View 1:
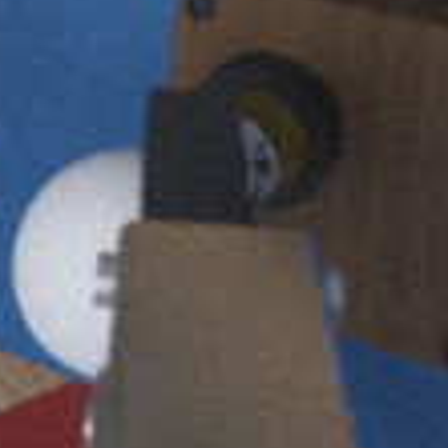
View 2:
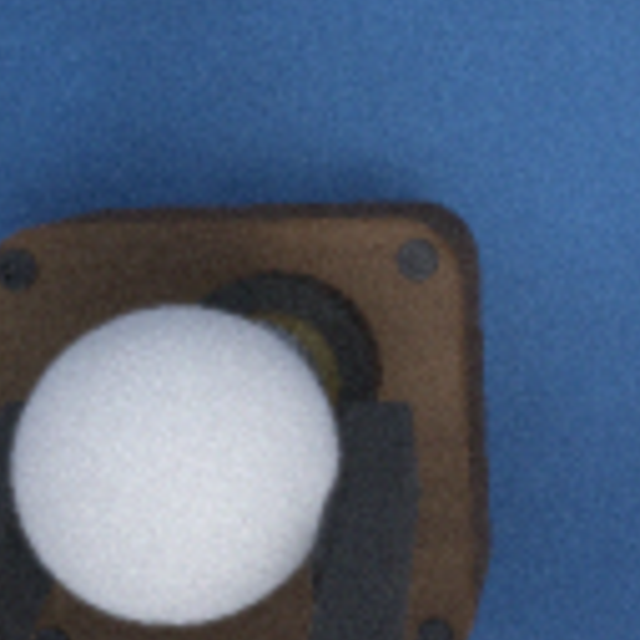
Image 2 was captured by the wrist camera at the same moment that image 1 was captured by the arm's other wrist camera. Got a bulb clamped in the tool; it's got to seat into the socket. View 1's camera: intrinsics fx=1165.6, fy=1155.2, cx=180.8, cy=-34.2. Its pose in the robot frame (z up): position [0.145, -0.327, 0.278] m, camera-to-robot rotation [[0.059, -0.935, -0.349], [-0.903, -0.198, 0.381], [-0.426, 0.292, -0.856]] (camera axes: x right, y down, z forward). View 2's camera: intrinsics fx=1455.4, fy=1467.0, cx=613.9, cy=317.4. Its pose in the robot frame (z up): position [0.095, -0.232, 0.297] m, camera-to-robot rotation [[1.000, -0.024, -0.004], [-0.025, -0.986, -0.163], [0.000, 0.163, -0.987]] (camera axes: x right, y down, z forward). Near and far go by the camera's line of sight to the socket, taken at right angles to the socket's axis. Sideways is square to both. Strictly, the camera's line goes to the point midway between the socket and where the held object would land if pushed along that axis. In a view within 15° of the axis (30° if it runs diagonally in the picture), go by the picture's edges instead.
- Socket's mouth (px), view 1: (255, 139)
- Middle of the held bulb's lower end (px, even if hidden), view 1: (231, 157)
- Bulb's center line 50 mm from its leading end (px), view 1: (75, 316)
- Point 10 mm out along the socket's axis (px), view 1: (232, 165)
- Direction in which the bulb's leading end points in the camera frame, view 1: [0.42, -0.25, 0.87]
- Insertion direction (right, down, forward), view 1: [0.43, -0.29, 0.86]
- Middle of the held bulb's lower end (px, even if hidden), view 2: (255, 387)
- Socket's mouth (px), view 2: (270, 381)
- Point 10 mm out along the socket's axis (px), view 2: (250, 398)
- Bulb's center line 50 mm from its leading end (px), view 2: (140, 504)
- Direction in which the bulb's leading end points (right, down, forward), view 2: [-0.04, -0.16, 0.99]
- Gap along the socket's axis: 8.2 mm
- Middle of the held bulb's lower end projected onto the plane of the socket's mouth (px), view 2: (271, 373)
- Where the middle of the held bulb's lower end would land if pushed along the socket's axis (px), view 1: (250, 136)

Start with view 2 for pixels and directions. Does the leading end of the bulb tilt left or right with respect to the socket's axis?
Left

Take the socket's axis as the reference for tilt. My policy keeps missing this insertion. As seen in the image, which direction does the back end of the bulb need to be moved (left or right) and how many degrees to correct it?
Left, 2 degrees

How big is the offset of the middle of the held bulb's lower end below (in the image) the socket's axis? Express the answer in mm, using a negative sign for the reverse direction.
-1.0
